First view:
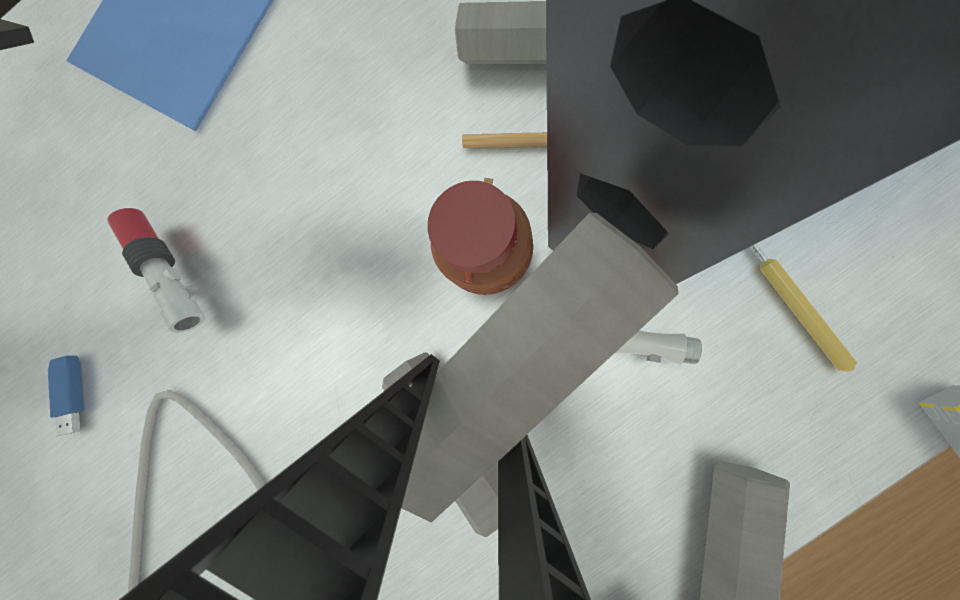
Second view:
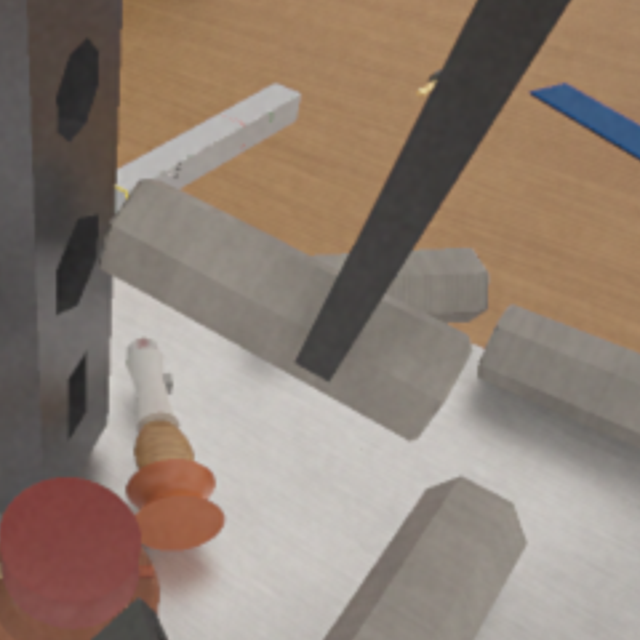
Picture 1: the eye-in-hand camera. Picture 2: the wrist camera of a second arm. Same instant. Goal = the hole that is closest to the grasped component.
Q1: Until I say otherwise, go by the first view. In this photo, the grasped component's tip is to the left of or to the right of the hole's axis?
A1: Right
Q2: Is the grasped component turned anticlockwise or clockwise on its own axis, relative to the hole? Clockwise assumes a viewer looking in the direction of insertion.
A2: Clockwise
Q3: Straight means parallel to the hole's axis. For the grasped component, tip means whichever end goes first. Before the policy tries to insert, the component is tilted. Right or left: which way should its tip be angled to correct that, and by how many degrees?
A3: Left, 6 degrees
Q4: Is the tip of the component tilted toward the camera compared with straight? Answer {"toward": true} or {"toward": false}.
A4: {"toward": true}
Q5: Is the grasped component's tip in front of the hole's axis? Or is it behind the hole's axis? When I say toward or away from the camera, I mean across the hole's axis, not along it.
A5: In front
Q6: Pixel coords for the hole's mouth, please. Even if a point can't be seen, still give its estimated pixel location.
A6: (618, 213)
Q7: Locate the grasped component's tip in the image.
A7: (632, 251)
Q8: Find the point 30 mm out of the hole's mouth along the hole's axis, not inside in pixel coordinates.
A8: (550, 297)
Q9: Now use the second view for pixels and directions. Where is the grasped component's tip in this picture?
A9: (125, 221)
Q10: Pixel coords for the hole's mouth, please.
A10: (77, 263)
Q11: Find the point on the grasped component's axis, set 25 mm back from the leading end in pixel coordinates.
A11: (208, 264)
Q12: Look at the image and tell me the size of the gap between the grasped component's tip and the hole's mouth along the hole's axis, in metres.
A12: 0.0100
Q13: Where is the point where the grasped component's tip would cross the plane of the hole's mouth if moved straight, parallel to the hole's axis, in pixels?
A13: (92, 212)
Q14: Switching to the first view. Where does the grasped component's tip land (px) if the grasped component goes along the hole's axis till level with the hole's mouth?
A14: (658, 219)
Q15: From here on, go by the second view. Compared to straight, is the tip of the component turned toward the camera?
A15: Yes
